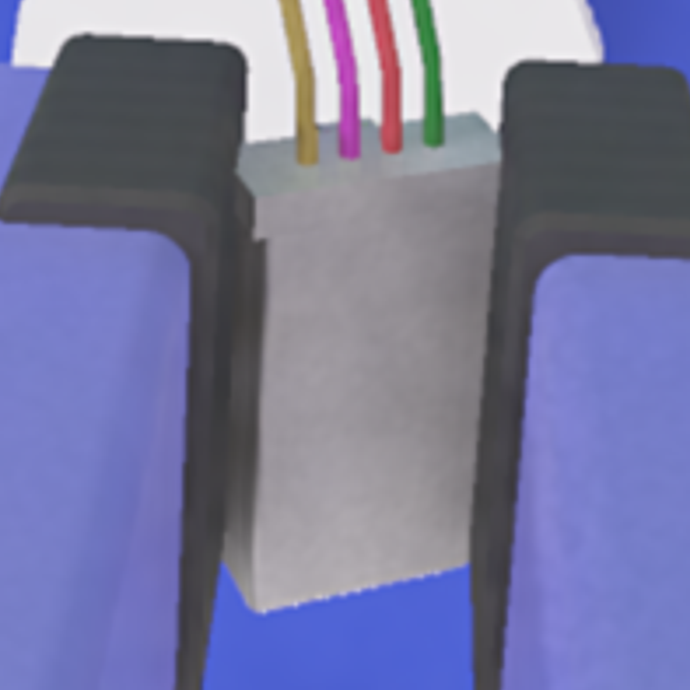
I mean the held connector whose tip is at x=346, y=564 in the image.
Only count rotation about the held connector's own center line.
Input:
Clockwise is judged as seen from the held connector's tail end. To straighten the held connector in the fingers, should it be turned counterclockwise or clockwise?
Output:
clockwise
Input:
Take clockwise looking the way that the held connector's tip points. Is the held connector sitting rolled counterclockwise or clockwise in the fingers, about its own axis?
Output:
counterclockwise
